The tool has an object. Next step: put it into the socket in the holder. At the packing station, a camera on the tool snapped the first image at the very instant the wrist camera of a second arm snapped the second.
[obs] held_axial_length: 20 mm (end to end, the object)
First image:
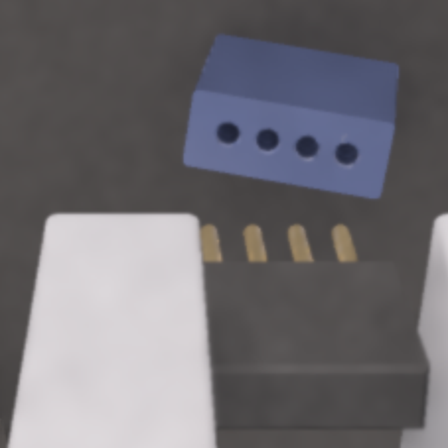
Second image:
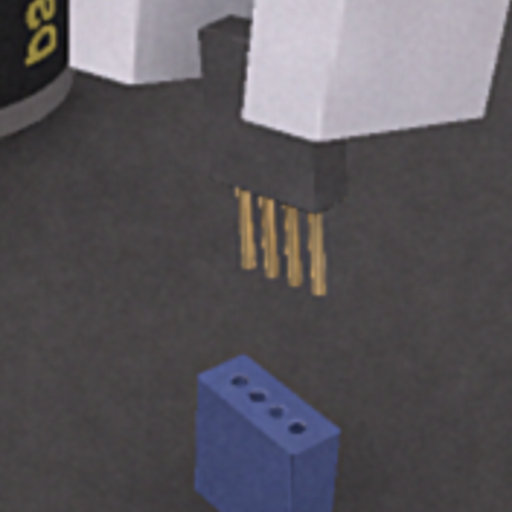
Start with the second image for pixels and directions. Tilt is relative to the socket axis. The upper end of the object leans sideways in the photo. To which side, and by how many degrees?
Left, 6°
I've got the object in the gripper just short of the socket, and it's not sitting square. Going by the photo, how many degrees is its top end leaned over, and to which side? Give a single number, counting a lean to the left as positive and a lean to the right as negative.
6°
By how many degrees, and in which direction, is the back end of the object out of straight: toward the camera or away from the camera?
8°, away from the camera
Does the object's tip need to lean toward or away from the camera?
It needs to lean away from the camera.
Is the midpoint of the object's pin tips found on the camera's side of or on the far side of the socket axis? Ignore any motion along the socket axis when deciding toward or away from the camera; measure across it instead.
Far side
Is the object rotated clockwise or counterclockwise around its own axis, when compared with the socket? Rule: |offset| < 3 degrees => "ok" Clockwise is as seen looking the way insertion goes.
Counterclockwise
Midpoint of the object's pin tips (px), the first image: (274, 232)
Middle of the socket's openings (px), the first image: (287, 144)
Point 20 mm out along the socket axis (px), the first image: (258, 266)
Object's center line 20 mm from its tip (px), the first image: (312, 398)
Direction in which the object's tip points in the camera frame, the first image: [0.00, -0.43, 0.90]
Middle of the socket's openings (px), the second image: (267, 403)
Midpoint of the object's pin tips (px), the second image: (283, 279)
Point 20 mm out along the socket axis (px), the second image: (279, 199)
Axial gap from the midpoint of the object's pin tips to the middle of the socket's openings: 11.9 mm
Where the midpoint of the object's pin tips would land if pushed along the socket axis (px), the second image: (276, 395)
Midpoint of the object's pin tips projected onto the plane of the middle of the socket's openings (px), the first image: (289, 163)
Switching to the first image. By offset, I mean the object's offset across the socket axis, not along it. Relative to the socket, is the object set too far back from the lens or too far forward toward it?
Too far back from the lens, 1.2 mm.
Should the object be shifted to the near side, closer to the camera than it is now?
Yes
